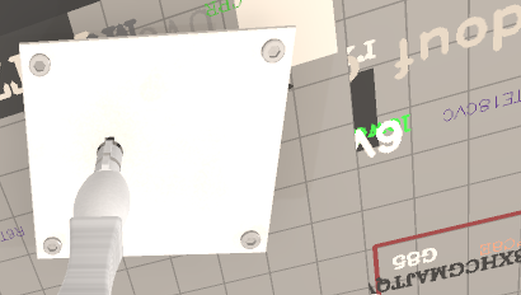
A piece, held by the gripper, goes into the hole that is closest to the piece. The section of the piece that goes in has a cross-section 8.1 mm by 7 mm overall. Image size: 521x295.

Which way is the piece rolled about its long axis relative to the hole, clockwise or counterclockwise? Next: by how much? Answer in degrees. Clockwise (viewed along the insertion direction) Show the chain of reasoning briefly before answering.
Across its tip, its midline runs from (97, 155) to (122, 154)
Matched to the hole, that would run from (97, 155) to (122, 155)
So it's rolled about 2° counterclockwise
Answer: counterclockwise, 2°
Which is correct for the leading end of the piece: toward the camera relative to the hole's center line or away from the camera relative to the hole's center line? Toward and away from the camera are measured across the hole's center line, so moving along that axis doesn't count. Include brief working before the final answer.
Tip at (109, 155), hole at (109, 153)
Gap along the axis ≈ 10.9 mm
Pushed straight in, it lands at (109, 140)
Its miss has a component of 12.9 px toward the camera
Scale that way ≈ 3.18 px/mm
Offset = 12.9 / 3.18 = 4.1 mm
Answer: toward
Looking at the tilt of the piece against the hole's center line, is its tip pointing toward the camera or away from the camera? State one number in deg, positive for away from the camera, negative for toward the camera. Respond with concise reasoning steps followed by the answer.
If it were straight, the piece would be seen about 24° from end-on
It's seen about 25° from end-on
Its back end leans 25 - 24 = 1° away from the camera, so its tip points toward the camera
Answer: -1
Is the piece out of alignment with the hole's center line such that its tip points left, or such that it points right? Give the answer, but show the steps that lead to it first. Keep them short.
Tip at (109, 155)
50 mm back along its center line: (94, 250)
If it were straight, that would be at (114, 246)
The difference has a component of 20.3 px left
At about 4.48 px/mm, that's 20.3 / 4.48 = 4.5 mm
Its back end leans asin(4.5 / 50) = 5° that way, so its tip points right
Answer: right
